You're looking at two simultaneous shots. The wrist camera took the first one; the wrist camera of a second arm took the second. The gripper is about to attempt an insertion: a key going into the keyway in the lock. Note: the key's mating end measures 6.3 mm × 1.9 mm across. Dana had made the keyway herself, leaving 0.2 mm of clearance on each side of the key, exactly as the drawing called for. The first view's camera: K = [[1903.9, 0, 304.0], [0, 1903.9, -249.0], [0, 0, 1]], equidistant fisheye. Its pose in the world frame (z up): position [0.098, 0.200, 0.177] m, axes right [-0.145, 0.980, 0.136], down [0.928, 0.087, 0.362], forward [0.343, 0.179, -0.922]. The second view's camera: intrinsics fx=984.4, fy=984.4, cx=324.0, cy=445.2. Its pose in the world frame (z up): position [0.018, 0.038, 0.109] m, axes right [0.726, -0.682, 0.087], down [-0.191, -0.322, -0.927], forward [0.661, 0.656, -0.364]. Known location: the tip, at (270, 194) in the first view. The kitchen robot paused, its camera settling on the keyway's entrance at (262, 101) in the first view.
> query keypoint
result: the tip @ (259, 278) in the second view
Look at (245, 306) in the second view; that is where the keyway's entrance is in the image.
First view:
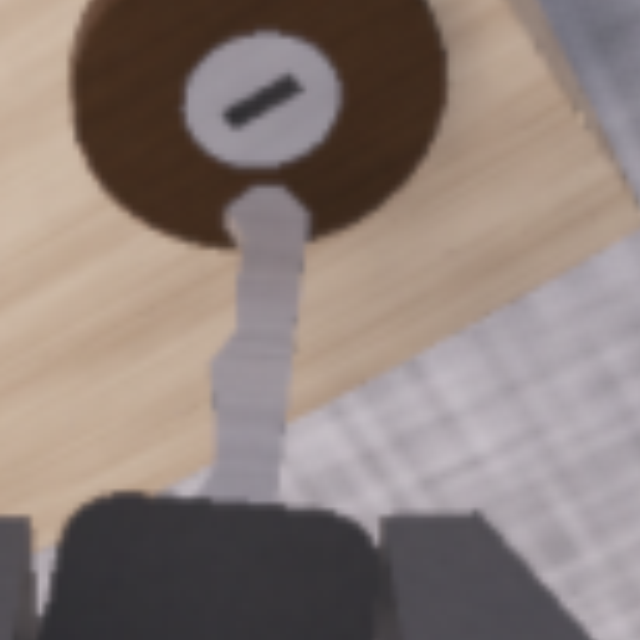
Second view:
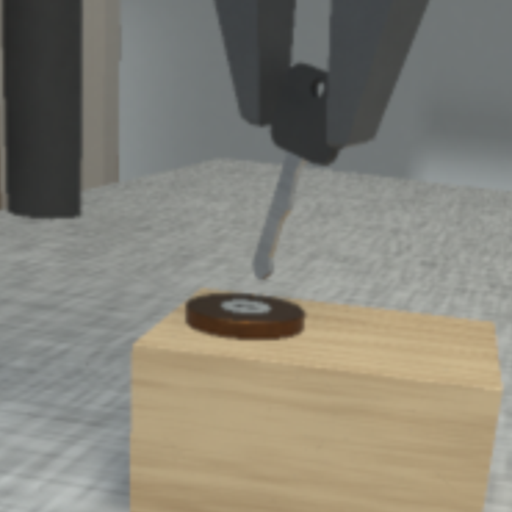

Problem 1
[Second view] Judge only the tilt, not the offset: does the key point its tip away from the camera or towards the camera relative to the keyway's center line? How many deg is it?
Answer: 3° away
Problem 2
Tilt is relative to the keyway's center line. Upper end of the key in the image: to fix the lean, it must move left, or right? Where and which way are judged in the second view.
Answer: left
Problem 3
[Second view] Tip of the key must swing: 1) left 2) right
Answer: 2
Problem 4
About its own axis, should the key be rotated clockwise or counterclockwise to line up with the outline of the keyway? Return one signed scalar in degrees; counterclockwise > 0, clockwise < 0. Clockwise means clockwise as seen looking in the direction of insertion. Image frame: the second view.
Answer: 32
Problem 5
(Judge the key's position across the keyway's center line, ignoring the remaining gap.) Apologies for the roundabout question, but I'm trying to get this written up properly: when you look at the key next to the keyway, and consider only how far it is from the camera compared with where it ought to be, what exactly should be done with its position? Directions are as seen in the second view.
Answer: Move it closer to the camera
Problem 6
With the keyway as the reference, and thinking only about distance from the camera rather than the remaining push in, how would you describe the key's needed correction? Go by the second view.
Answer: Closer to the camera
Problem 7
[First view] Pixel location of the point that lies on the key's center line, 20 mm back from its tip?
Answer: (243, 383)
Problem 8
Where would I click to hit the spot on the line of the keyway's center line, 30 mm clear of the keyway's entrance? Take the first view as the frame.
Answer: (315, 337)
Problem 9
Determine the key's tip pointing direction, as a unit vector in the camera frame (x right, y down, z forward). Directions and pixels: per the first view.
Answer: [0.08, -0.47, 0.88]
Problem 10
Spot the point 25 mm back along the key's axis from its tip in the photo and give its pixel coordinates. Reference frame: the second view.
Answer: (290, 183)
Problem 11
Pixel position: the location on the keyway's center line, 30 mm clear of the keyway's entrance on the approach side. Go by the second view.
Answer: (253, 185)
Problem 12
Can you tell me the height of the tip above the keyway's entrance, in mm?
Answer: 6.8
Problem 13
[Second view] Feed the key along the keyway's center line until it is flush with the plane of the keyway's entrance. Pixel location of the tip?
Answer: (258, 304)
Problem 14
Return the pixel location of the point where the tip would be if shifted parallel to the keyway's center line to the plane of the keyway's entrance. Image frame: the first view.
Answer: (259, 147)
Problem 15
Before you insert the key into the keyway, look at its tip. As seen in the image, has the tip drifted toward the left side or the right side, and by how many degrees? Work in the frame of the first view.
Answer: The right side, 13 degrees
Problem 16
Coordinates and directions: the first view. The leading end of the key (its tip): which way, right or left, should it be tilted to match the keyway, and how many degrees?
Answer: Left, 13°
